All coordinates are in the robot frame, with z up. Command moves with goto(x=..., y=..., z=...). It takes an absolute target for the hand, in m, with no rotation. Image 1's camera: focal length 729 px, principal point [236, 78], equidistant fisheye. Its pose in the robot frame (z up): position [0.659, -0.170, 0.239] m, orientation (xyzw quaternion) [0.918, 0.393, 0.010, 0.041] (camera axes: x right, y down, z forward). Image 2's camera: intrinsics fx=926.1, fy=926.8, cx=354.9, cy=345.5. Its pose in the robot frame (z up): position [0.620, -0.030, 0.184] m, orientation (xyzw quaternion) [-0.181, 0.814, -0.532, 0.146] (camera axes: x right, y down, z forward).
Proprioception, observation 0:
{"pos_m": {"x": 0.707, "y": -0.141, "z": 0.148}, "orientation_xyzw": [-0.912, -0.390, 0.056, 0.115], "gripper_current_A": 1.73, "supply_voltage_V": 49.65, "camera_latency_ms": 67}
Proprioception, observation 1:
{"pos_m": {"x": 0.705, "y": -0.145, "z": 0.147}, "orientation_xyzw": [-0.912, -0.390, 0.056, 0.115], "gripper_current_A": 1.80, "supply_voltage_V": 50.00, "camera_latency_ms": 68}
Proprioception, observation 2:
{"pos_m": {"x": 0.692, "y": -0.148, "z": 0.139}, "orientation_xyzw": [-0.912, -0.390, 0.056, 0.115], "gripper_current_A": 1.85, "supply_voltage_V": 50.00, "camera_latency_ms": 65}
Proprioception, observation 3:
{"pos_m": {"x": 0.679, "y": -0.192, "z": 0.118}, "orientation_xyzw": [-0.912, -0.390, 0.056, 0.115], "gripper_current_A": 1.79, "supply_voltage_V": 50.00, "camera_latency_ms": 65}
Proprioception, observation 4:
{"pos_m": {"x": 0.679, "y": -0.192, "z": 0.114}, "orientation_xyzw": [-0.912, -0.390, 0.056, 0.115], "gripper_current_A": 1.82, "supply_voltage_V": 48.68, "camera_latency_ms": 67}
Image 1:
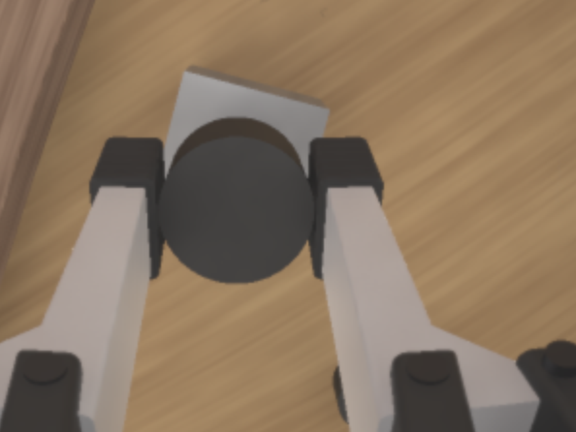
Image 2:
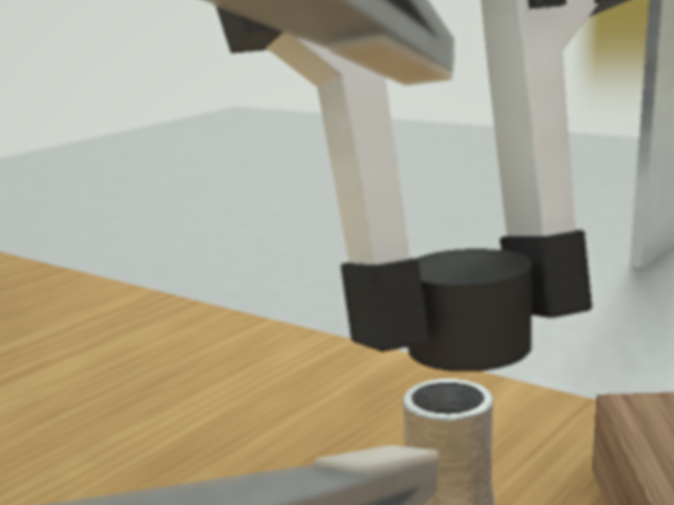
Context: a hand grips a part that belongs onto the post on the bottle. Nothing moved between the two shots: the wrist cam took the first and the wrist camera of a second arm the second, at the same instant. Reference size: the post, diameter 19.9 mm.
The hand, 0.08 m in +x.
goto(x=0.759, y=-0.192, z=0.114)
